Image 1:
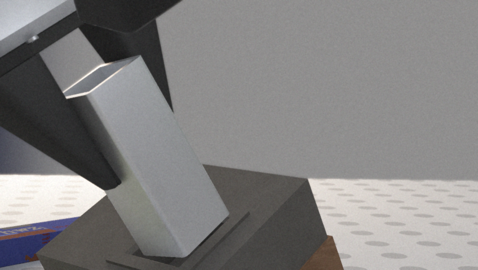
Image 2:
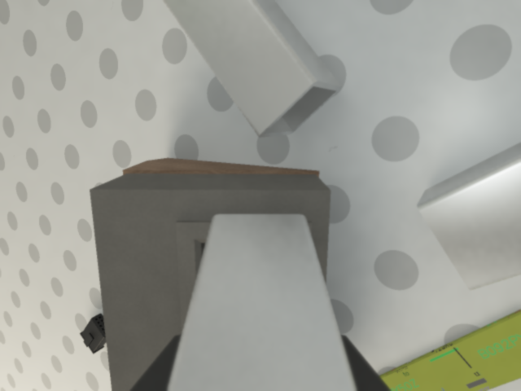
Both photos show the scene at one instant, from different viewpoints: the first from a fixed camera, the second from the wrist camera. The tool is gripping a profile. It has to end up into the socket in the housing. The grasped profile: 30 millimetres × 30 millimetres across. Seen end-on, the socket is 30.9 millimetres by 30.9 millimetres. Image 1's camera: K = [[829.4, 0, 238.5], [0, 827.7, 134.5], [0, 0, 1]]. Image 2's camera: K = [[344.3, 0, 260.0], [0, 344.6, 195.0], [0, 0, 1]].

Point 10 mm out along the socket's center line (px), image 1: (168, 217)
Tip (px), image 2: (259, 255)
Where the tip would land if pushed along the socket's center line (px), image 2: (259, 246)
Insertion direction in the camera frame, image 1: [0.32, 0.84, 0.44]
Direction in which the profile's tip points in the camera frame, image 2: [-0.01, -0.39, 0.92]
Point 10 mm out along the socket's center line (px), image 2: (242, 299)
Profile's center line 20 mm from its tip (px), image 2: (259, 295)
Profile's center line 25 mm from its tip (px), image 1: (157, 185)
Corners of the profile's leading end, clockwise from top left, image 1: (141, 255), (186, 212), (231, 212), (185, 257)
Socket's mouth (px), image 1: (176, 235)
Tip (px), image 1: (186, 233)
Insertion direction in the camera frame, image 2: [0.00, -0.22, 0.97]
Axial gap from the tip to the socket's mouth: 8 mm
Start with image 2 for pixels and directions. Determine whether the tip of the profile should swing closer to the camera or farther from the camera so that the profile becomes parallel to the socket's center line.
Farther
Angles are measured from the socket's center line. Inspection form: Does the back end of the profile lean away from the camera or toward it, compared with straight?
The back end leans 10° away from the camera.
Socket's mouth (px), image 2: (244, 284)
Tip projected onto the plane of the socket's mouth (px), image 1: (192, 248)
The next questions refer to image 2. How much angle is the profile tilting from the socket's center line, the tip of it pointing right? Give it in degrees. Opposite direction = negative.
-1
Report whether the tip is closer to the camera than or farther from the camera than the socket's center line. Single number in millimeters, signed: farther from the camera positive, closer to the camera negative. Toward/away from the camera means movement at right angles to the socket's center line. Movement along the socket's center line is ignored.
-15
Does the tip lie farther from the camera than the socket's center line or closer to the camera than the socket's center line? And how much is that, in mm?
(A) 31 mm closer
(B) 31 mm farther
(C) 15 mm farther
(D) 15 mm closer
D
